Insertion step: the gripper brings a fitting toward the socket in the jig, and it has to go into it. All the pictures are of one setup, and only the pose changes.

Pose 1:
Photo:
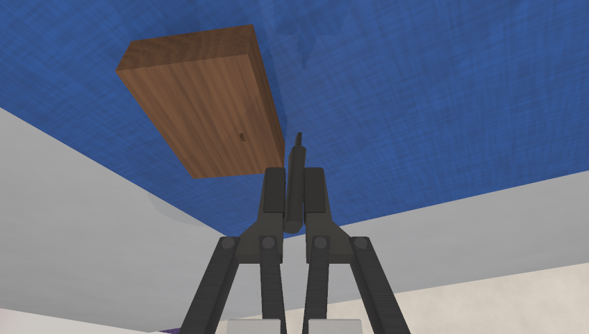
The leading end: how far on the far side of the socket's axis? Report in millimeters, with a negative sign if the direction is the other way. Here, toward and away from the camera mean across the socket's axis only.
-7.6

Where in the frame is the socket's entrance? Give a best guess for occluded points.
[242, 137]

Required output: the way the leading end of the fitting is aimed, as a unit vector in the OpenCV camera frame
[0.05, -0.81, 0.59]

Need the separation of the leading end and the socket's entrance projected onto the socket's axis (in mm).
2.0 mm

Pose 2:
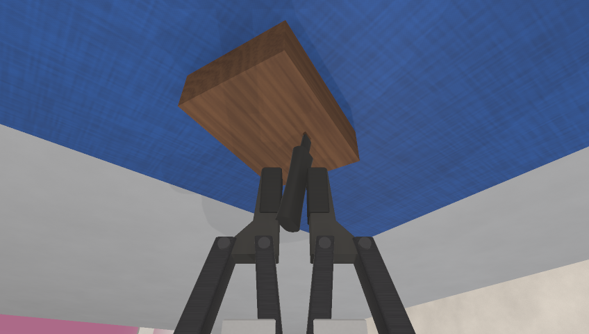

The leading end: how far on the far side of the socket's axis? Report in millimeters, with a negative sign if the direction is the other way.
0.0

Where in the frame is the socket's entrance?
[306, 136]

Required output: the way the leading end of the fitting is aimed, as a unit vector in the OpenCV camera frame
[0.18, -0.76, 0.62]

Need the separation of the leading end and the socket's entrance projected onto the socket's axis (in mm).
1.0 mm

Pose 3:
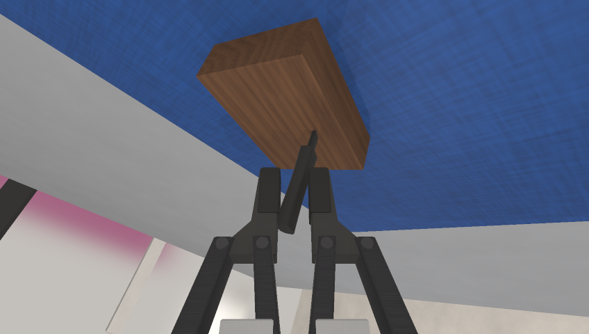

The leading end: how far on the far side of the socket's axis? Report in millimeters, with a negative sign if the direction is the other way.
-3.5

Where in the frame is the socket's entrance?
[314, 134]

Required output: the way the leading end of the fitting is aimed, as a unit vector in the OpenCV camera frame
[0.29, -0.84, 0.45]

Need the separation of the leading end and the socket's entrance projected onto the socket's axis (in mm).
1.3 mm

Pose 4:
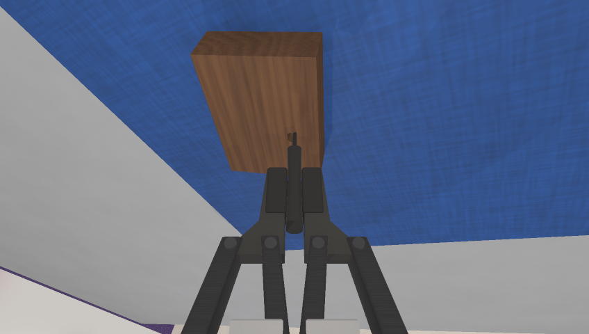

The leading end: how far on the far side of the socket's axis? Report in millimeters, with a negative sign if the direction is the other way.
-9.0

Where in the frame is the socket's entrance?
[289, 137]

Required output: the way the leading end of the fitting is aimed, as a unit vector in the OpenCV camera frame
[0.00, -0.81, 0.59]

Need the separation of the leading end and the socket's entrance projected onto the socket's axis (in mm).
6.6 mm

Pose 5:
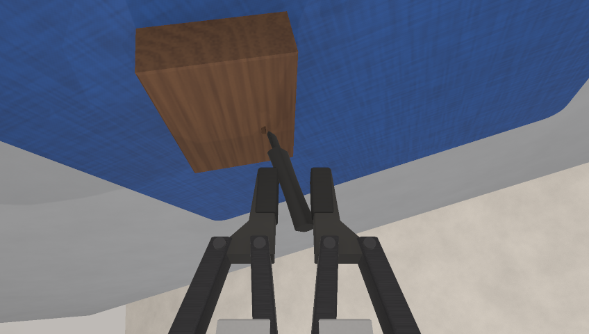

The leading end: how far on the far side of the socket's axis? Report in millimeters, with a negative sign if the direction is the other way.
1.2

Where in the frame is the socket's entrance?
[263, 130]

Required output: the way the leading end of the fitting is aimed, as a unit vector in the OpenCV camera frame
[-0.33, -0.83, 0.44]

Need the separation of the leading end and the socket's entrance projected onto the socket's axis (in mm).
1.9 mm

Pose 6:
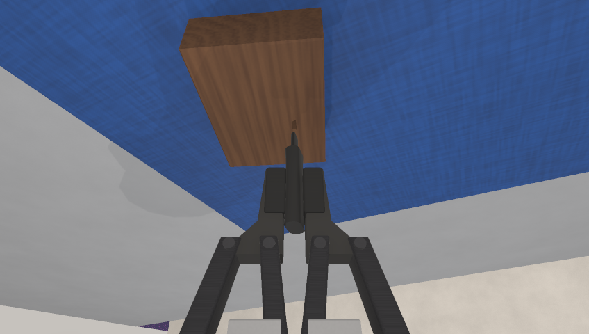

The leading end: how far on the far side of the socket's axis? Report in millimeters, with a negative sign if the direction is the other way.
1.9

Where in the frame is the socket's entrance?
[294, 125]

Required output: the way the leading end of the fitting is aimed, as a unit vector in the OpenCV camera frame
[0.00, -0.82, 0.58]

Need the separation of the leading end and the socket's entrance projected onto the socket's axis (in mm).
4.9 mm

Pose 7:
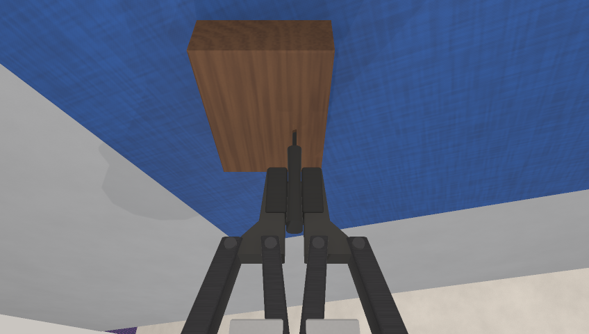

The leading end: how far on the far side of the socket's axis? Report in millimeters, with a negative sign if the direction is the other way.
0.0

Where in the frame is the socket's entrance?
[294, 134]

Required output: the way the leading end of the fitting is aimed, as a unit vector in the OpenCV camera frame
[0.00, -0.81, 0.59]

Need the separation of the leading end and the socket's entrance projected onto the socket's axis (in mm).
1.0 mm
